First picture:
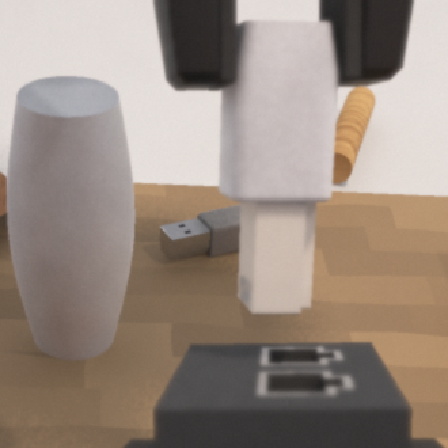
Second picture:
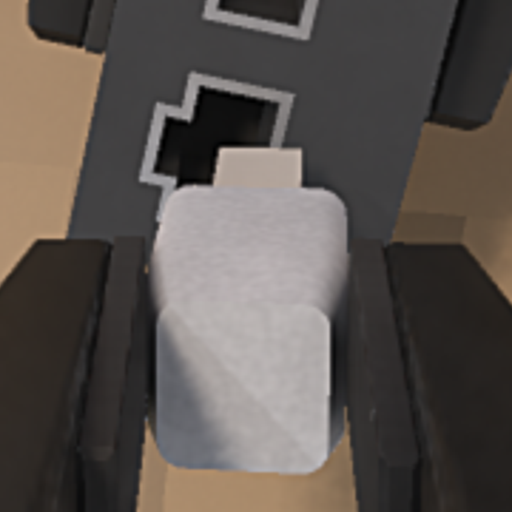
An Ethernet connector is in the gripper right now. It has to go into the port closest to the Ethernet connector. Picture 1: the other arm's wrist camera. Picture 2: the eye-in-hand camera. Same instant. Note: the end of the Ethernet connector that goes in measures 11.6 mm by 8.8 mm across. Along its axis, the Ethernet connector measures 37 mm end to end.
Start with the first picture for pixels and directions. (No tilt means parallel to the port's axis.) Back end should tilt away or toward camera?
away

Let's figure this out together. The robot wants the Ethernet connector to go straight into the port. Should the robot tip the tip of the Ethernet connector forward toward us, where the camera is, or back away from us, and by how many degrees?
Forward toward us, 5 degrees.

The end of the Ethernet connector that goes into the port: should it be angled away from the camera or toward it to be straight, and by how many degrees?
Toward the camera, 5°

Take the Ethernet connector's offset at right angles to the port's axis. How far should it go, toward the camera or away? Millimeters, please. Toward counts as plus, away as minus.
+2 mm

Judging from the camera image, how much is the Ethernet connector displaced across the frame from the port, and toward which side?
4 mm toward the left

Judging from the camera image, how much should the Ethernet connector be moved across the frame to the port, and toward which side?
4 mm toward the right

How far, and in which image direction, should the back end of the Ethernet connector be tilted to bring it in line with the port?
3° to the left

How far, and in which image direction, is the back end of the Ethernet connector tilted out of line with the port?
3° to the right
